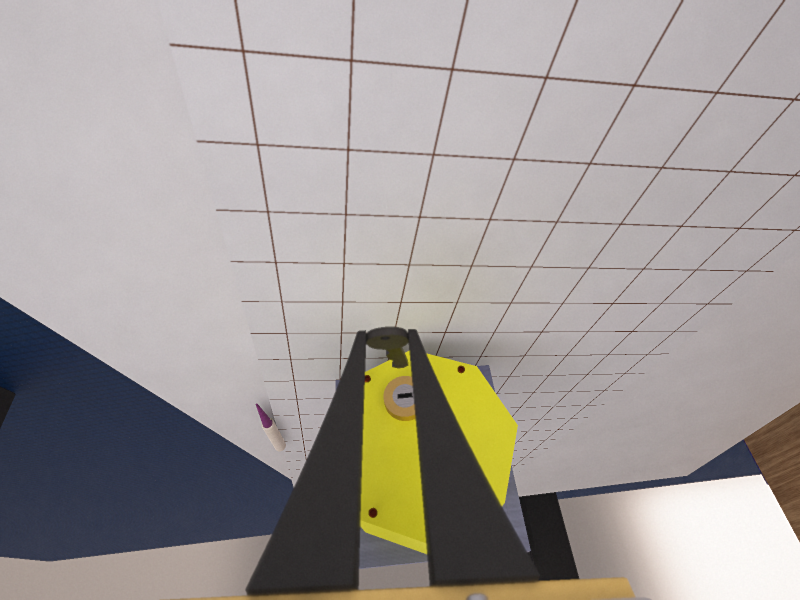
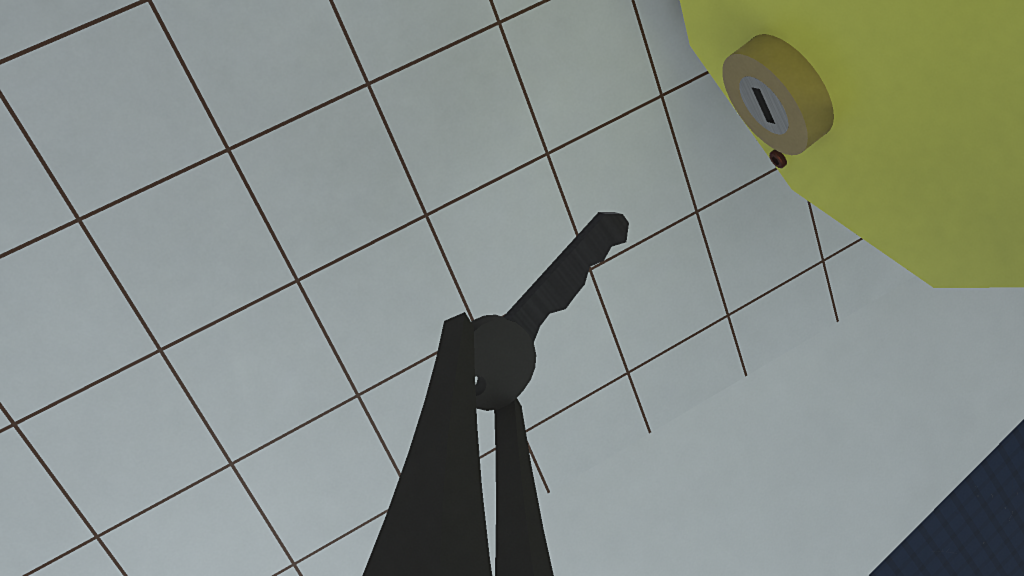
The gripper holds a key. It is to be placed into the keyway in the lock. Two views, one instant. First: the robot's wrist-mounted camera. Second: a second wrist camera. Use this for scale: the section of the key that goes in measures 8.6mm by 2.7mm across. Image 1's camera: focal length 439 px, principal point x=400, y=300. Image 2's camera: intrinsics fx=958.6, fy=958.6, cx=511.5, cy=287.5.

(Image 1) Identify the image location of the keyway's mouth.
x=405, y=395
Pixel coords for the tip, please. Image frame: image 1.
x=400, y=365
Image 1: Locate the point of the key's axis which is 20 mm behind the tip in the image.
x=394, y=353
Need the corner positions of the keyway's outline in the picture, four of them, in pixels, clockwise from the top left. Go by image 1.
x=397, y=394, x=412, y=392, x=412, y=397, x=397, y=398
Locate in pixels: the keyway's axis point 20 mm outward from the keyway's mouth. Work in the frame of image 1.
x=403, y=381
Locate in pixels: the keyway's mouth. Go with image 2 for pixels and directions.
x=763, y=105
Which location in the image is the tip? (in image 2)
x=622, y=217
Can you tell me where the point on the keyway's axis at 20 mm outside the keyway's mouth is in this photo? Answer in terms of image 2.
x=690, y=161
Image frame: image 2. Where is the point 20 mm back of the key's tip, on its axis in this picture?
x=559, y=287
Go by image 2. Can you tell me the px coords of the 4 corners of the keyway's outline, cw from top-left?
x=751, y=87, x=759, y=88, x=775, y=124, x=767, y=121
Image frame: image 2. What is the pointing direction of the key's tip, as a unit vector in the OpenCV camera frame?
[0.66, -0.72, 0.21]
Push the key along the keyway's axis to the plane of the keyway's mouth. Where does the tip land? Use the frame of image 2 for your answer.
x=764, y=107
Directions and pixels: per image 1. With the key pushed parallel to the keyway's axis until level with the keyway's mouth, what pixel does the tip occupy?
x=404, y=395
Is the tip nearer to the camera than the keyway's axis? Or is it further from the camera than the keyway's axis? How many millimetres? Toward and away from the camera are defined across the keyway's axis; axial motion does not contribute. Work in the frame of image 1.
0.0 mm
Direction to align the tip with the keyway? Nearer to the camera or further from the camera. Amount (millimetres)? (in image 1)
0.0 mm
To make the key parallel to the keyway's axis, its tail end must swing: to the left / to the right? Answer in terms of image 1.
Right
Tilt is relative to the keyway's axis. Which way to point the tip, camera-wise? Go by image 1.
Toward the camera.
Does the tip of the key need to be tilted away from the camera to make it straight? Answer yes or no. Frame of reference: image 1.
no
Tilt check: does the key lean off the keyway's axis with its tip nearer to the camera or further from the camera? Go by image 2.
Further
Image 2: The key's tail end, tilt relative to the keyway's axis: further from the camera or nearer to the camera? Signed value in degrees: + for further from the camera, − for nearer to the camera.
-5
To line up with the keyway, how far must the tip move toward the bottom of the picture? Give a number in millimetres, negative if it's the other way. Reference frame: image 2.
-0.5
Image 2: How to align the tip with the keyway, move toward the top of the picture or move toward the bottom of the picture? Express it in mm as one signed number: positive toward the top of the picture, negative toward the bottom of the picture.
0.5
